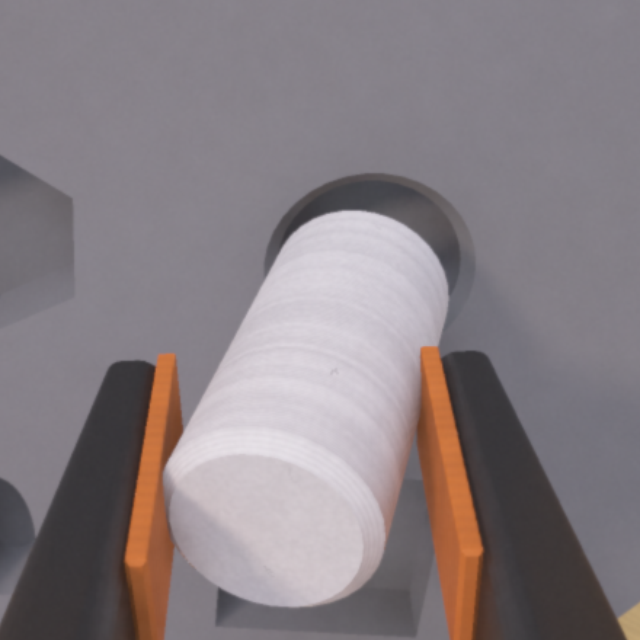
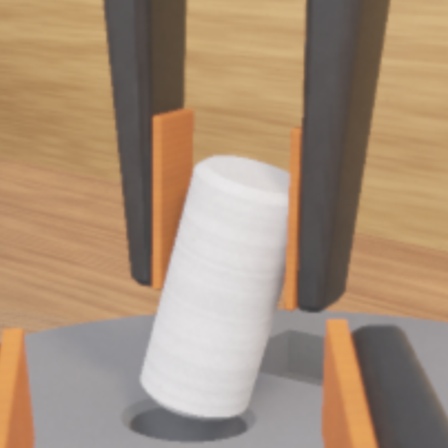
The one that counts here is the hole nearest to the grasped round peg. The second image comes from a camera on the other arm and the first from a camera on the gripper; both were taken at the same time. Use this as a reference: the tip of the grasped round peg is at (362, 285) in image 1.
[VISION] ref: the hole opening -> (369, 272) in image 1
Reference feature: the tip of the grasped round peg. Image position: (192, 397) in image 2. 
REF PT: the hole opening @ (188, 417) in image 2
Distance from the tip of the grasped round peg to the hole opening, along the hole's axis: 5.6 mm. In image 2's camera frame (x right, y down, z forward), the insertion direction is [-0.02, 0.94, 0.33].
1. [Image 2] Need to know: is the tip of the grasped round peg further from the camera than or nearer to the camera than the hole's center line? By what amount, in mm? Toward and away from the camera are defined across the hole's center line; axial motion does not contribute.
nearer, 1.5 mm

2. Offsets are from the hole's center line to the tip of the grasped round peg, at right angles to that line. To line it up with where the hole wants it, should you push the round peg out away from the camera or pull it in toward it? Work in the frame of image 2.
Push out

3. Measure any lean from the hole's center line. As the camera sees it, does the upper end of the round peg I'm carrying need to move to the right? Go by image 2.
No

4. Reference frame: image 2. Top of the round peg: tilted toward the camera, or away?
Toward

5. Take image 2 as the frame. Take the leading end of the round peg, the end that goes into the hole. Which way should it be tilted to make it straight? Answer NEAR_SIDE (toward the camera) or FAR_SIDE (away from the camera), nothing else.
NEAR_SIDE
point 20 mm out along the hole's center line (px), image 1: (379, 343)
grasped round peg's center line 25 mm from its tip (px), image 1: (325, 380)
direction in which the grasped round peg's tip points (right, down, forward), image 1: [0.23, -0.57, 0.79]
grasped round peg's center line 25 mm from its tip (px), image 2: (219, 299)
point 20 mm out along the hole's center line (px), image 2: (190, 335)
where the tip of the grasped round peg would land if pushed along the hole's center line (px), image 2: (192, 419)
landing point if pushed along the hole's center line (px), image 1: (360, 266)
